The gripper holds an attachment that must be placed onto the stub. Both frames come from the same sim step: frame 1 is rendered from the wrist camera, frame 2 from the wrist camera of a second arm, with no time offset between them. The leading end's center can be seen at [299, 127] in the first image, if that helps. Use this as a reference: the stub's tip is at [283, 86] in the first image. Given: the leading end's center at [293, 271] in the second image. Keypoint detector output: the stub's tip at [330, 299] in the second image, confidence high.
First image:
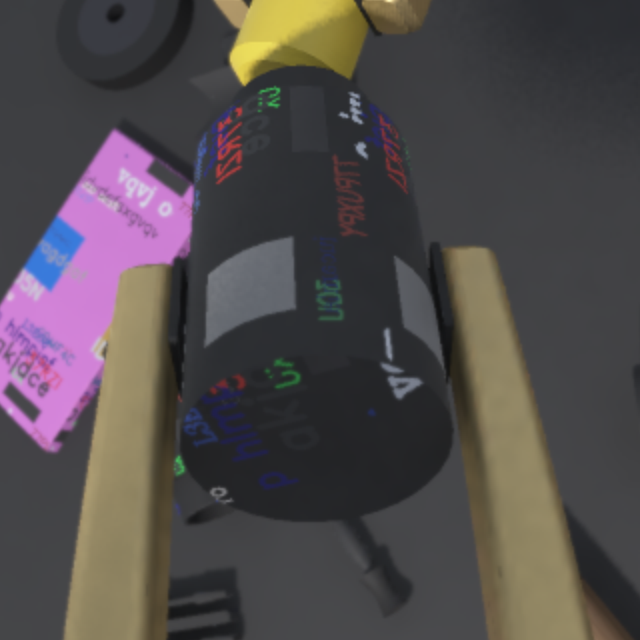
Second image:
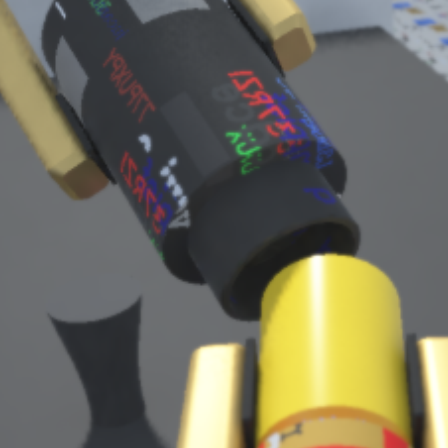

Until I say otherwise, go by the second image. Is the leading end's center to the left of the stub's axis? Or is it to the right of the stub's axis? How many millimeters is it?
5 mm left
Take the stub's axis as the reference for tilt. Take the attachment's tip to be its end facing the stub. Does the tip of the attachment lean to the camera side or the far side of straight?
It leans to the far side, by 19.2°.
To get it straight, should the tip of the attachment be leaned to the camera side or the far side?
Lean it 19.2° to the camera side.
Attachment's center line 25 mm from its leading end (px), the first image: [305, 236]
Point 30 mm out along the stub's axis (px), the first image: [219, 258]
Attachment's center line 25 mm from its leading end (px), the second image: [215, 152]
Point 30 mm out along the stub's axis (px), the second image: [327, 178]
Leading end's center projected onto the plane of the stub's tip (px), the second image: [292, 302]
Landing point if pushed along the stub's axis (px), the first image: [313, 89]
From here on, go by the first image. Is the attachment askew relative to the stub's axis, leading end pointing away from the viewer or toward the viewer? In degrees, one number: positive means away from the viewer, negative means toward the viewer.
32.0
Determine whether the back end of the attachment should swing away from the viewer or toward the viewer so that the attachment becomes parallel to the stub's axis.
Away
